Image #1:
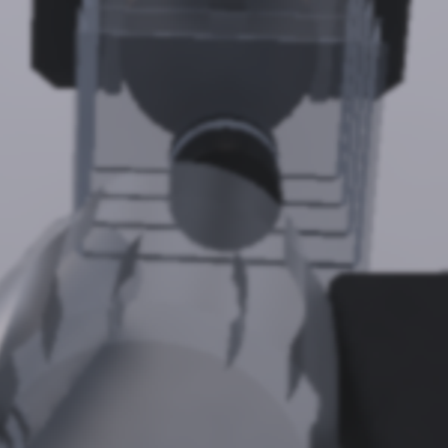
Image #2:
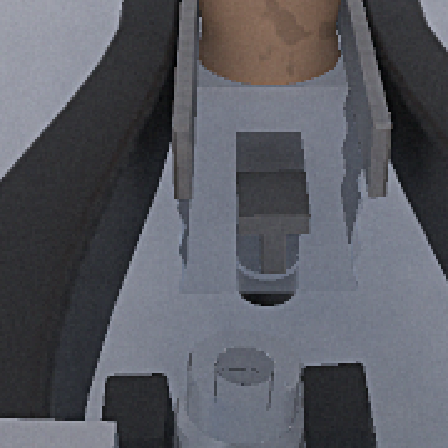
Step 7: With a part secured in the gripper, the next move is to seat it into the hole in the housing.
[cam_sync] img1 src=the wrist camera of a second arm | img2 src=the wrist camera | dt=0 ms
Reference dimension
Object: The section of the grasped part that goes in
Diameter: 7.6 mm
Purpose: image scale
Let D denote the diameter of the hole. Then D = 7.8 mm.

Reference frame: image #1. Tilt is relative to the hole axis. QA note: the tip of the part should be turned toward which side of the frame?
Left
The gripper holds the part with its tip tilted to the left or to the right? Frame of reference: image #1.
The tip is tilted to the right.
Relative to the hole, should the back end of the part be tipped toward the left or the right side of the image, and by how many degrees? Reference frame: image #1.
Toward the right side, 4 degrees
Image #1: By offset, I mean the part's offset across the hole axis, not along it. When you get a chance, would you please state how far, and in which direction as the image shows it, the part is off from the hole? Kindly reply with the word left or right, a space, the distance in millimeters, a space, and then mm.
right 1.9 mm
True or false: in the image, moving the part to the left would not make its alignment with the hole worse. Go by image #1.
True
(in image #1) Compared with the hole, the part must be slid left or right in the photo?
Left
